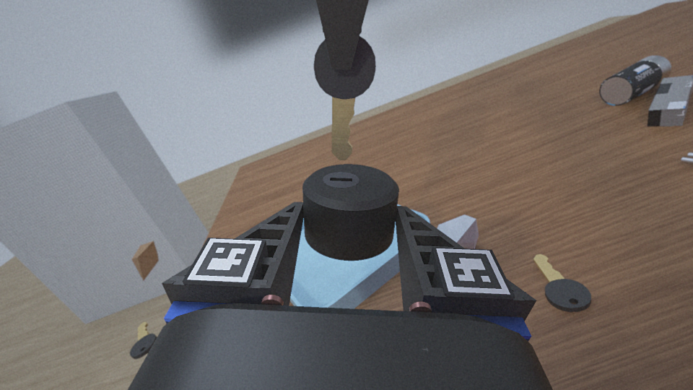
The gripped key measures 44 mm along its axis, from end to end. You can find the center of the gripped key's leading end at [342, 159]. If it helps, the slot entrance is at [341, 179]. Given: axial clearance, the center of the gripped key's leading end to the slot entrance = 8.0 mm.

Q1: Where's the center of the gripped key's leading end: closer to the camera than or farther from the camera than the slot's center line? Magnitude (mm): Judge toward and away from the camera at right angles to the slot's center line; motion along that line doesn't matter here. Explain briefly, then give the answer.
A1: Tip at [342, 159], slot at [341, 179]
Gap along the axis ≈ 8.0 mm
Pushed straight in, it lands at [342, 177]
Its miss has a component of 1.7 px farther from the camera
Scale that way ≈ 1.09 px/mm
Offset = 1.7 / 1.09 = 1.6 mm
Answer: Farther, 1.6 mm
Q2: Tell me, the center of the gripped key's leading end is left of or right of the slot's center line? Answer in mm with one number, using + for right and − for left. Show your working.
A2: Tip at [342, 159], slot at [341, 179]
Gap along the axis ≈ 8.0 mm
Pushed straight in, it lands at [342, 177]
Its miss has a component of 1.0 px right
Scale that way ≈ 2.52 px/mm
Offset = 1.0 / 2.52 = 0.4 mm
Answer: 0.4
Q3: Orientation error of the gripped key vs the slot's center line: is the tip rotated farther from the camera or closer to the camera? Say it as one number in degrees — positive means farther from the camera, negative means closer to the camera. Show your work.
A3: If it were straight, the gripped key would be seen about 68° from end-on
It's seen about 68° from end-on
Its rear end leans 68 - 68 = 0°
Answer: 0
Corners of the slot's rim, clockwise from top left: [330, 177], [352, 178], [352, 181], [329, 180]
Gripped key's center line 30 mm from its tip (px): [344, 77]
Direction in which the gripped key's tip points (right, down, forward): [-0.02, 0.88, 0.47]
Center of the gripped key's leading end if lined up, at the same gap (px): [341, 160]
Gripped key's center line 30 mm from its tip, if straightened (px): [344, 77]
